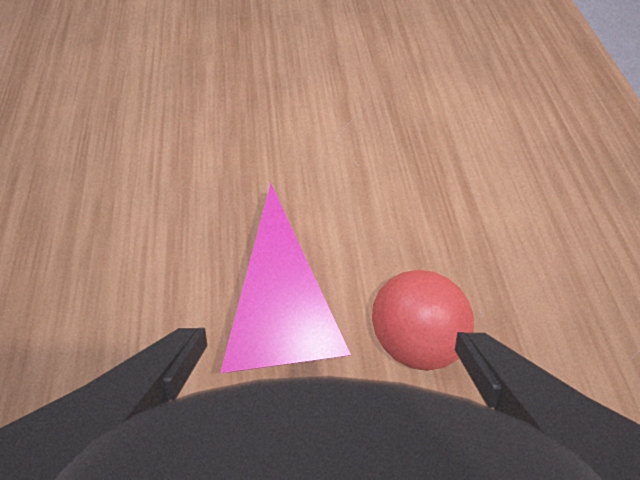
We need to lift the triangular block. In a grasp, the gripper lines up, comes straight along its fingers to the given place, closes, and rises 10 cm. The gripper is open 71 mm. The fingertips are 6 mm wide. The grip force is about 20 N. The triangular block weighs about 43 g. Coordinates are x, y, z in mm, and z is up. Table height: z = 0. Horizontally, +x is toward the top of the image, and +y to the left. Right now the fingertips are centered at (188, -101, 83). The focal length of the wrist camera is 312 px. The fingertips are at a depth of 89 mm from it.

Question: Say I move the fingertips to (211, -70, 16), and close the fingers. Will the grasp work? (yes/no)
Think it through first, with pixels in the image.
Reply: Open fingertips: (200, 300) and (336, 302)
Their height above the table: 16 mm
Way in: clear.
The fingers overlap it by 1 mm from their tips.
They meet a corner or a slope.
That's too steep for friction to hold.
Answer: no

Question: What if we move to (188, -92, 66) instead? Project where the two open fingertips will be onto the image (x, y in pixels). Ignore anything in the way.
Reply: (197, 340) and (407, 344)

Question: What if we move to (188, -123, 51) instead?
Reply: (294, 343) and (481, 346)

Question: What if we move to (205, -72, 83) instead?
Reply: (121, 279) and (348, 281)

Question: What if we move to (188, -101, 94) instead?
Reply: (191, 332) and (471, 337)

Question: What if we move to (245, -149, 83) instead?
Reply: (361, 167) and (567, 167)

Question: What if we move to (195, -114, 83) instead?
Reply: (253, 309) and (495, 313)
